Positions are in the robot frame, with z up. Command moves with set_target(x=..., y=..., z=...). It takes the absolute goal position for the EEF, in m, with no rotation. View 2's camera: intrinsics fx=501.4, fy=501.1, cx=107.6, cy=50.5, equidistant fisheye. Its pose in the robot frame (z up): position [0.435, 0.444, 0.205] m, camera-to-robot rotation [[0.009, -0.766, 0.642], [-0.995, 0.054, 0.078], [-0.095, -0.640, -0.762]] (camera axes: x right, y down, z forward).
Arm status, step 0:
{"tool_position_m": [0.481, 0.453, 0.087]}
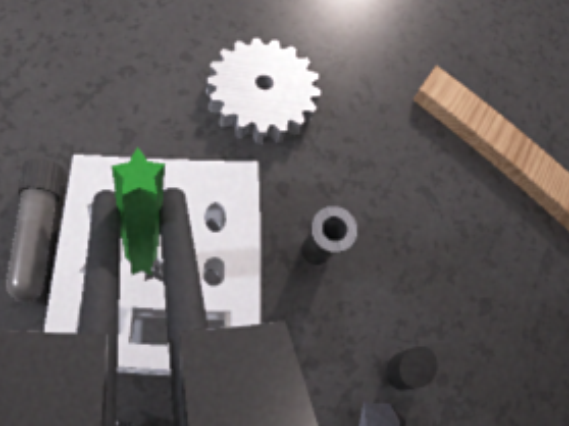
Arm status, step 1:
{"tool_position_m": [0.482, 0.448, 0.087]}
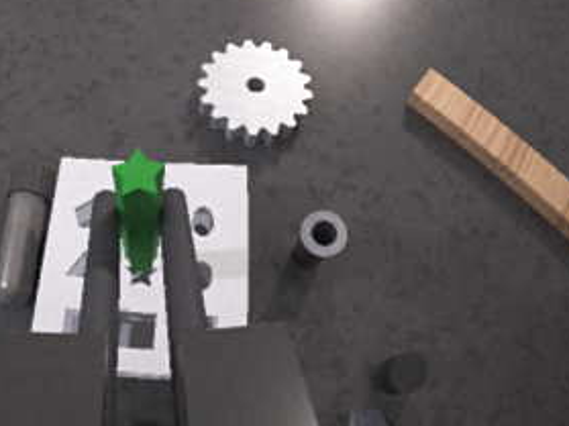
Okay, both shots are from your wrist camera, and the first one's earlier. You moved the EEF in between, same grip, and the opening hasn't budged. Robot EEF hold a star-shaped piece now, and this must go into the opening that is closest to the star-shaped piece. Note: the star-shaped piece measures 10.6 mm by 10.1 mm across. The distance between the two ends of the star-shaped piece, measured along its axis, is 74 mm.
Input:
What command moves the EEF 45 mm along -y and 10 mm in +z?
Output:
set_target(x=0.482, y=0.403, z=0.097)
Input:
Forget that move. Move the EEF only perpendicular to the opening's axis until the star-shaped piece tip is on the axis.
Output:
set_target(x=0.481, y=0.448, z=0.087)
